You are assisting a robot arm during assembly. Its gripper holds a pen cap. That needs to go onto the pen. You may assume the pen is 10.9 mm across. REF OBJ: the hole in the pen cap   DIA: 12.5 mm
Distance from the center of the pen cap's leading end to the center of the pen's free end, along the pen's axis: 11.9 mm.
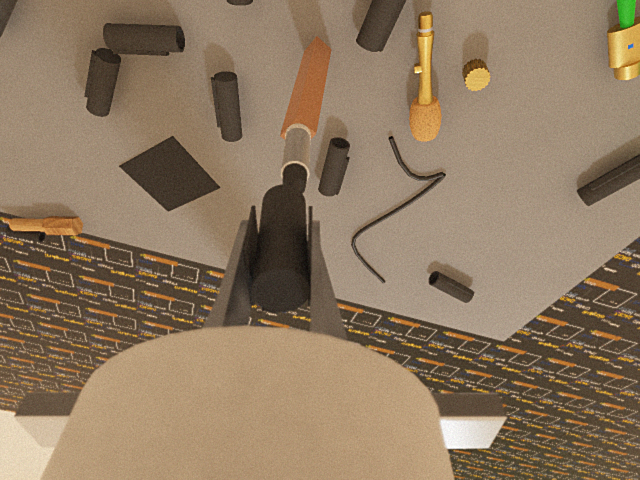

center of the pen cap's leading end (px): (284, 203)
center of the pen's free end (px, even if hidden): (293, 195)
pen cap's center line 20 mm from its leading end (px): (283, 233)
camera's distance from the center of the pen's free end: 17.1 cm
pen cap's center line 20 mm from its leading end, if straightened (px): (280, 236)
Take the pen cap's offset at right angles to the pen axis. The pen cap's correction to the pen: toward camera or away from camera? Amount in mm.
Away from camera, 4.2 mm.
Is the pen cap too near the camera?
Yes
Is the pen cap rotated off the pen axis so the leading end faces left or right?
left
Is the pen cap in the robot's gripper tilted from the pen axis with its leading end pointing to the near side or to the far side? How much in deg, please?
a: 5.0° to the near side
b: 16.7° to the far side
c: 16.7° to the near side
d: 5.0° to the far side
d
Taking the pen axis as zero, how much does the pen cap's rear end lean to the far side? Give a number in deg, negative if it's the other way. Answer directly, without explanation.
-5.0
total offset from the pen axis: 5.4 mm
